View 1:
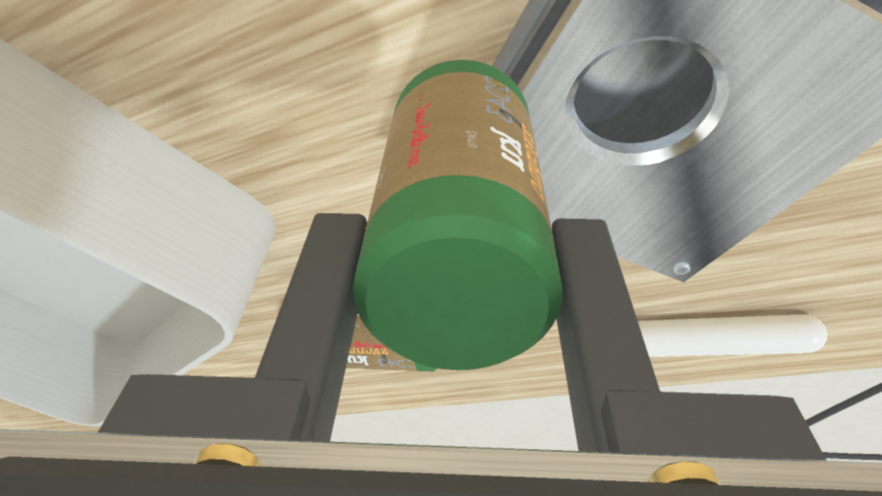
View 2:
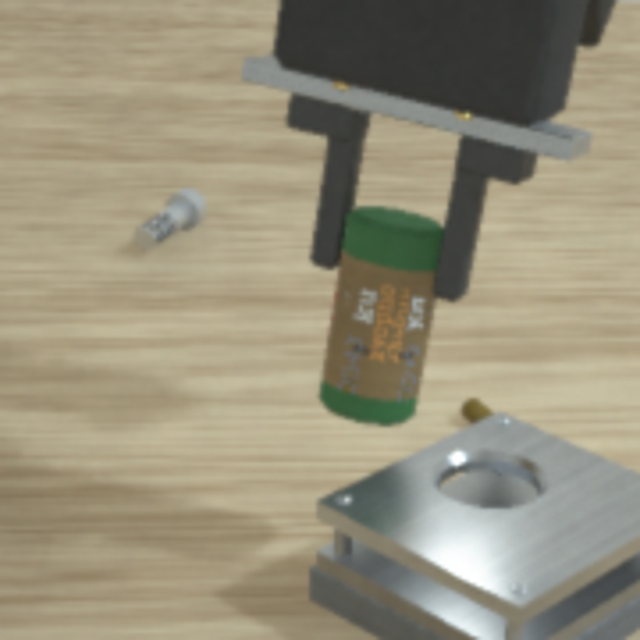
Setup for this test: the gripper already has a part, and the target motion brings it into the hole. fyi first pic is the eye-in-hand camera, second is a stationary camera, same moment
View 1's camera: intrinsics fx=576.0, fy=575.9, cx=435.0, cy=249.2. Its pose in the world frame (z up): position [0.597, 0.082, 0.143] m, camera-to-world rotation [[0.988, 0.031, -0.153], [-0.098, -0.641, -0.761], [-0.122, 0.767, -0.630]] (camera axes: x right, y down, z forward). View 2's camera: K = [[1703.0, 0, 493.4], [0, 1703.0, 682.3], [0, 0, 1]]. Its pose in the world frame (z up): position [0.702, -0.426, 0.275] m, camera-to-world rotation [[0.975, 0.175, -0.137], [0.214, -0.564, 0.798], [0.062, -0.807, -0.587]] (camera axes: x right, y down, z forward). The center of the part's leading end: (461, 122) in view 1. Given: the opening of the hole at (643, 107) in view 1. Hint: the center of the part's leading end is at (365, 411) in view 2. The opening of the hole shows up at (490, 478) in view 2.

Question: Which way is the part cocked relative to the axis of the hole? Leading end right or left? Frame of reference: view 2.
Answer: Left
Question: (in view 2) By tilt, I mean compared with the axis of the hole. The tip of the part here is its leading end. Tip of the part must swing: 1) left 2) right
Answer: 2
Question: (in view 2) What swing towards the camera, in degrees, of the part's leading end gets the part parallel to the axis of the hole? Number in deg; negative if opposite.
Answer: -10
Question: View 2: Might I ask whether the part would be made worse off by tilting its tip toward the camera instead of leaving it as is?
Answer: Yes
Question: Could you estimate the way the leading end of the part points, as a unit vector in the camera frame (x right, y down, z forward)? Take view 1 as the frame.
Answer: [0.05, -0.62, 0.79]
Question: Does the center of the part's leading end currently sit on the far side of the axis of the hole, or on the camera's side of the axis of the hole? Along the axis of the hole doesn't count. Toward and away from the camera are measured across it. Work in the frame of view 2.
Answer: Far side
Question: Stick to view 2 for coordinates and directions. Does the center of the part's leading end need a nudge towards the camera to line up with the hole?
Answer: Yes
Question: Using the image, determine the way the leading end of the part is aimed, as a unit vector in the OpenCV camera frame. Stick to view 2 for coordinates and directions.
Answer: [-0.20, 0.89, 0.42]
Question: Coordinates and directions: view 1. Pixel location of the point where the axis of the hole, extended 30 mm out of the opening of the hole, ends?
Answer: (660, 204)
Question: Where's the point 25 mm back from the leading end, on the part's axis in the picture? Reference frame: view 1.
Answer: (459, 185)
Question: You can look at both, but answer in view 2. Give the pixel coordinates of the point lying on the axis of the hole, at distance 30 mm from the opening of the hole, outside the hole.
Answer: (496, 384)
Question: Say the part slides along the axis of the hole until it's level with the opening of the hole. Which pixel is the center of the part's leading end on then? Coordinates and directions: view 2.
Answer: (365, 449)
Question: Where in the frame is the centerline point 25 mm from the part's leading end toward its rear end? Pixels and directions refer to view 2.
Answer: (380, 328)
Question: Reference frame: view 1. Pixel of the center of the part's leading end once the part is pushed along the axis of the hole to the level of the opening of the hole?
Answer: (466, 88)
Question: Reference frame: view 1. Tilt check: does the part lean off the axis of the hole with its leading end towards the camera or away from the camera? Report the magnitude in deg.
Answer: 12° away
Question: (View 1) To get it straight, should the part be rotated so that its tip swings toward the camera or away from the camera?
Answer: Toward the camera
